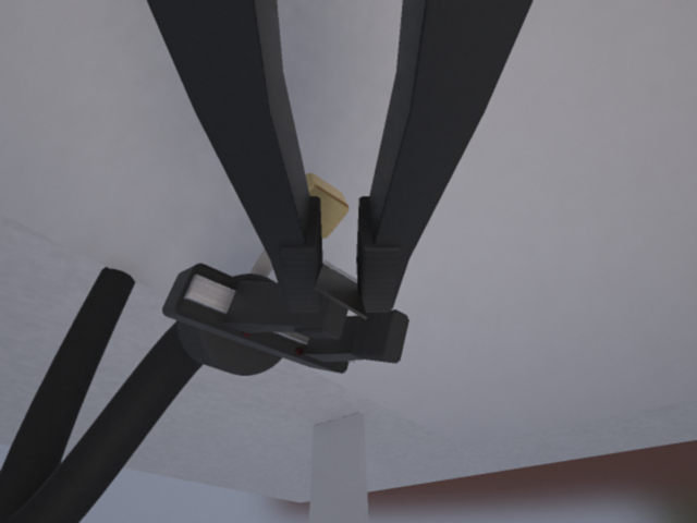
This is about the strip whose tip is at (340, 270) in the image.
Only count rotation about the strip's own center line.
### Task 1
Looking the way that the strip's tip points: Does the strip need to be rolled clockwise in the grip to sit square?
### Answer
no
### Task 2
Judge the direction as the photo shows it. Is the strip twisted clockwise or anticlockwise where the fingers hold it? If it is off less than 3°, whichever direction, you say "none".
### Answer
clockwise
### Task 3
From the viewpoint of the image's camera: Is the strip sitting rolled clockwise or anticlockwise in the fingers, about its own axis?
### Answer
clockwise
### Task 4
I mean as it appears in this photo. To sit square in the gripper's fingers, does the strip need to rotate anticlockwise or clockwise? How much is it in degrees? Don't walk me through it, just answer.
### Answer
anticlockwise, 31°
